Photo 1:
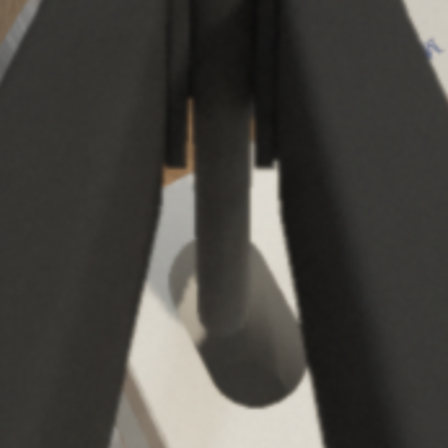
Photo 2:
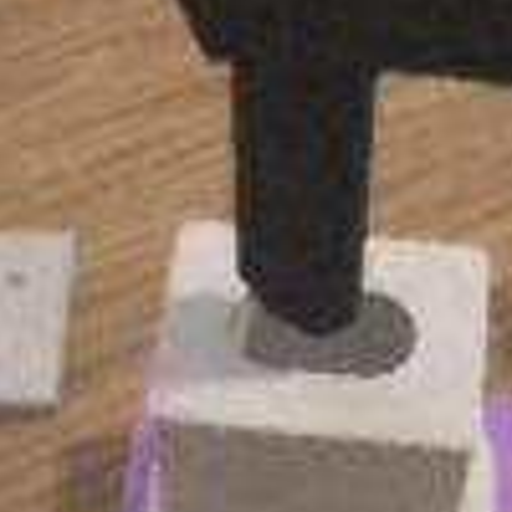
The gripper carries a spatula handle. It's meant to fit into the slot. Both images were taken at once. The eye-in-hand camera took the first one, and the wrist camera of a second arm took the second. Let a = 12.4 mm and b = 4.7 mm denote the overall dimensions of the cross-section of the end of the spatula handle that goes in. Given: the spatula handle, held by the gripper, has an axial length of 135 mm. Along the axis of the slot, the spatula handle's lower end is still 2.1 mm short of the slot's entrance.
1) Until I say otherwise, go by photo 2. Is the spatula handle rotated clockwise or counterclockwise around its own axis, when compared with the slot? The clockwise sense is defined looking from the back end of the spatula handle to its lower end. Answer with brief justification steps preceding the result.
Across its lower end, its midline runs from x=264, y=297 to x=332, y=333
Matched to the slot, that would run from x=257, y=311 to x=339, y=318
So it's rolled about 27° clockwise
So: Clockwise
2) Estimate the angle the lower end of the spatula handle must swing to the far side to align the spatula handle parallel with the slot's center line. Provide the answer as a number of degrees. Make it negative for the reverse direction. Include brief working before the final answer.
Lower end at x=298, y=315
20 mm back along its center line: x=300, y=163
If it were straight, that would be at x=300, y=181
The difference has a component of 18.1 px to the far side
At about 9.92 px/mm, that's 18.1 / 9.92 = 1.8 mm
Its back end leans asin(1.8 / 20) = 5° that way, so its lower end points to the near side
So: +5
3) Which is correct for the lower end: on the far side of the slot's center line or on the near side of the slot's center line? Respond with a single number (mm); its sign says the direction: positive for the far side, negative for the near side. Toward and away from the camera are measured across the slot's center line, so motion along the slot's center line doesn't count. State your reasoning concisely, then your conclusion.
Photo 2: lower end at x=298, y=315, slot at x=322, y=328
Photo 1: lower end at x=223, y=287, slot at x=237, y=317
Let g be the gap along the axis, d the offset away from photo 2's camera, and s the offset to the right in photo 2
s ≈ -2.3 mm
In photo 2 it looks 1.1 mm out along the axis: 0.53 g + 0.85 d + 0.01 s = 1.1
In photo 1 it looks -0.7 mm across the axis (right is positive): 0.94 d + 0.35 s = -0.7
Solving: g = 1.9 mm, d = 0.1 mm
So: +0.1
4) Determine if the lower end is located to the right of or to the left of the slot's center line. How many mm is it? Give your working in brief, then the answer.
Lower end at x=298, y=315, slot at x=322, y=328
Gap along the axis ≈ 2.1 mm
Pushed straight in, it lands at x=297, y=327
Its miss has a component of 25.0 px left
Scale that way ≈ 11.02 px/mm
Offset = 25.0 / 11.02 = 2.3 mm
So: Left, 2.3 mm
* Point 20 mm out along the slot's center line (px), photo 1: x=220, y=227
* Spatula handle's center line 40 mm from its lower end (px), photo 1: x=222, y=60
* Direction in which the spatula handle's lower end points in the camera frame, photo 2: [-0.01, 0.56, 0.83]
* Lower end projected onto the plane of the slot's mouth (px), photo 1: x=225, y=296
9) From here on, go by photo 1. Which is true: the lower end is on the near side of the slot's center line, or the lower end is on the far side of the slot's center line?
Far side
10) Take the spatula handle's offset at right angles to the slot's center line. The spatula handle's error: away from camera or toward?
Away from the camera.
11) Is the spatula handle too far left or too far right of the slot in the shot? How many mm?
Left, 0.7 mm
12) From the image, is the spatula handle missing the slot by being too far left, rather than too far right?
Yes
